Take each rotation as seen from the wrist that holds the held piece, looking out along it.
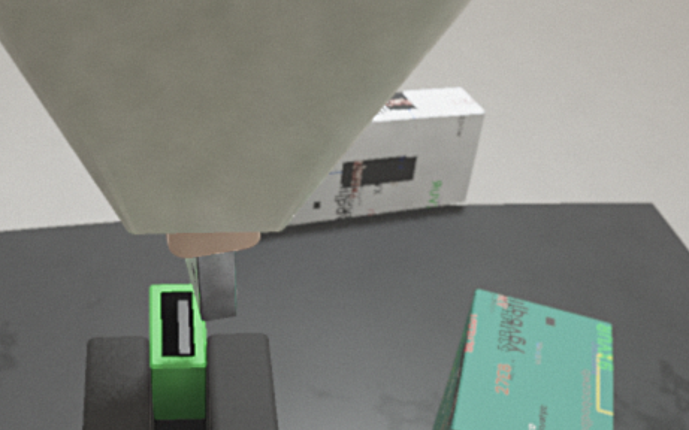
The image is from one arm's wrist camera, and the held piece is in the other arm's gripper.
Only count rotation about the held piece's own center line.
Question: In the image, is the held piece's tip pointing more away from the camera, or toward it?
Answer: Away
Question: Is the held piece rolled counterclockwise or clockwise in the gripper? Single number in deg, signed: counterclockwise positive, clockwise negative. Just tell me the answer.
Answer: 9
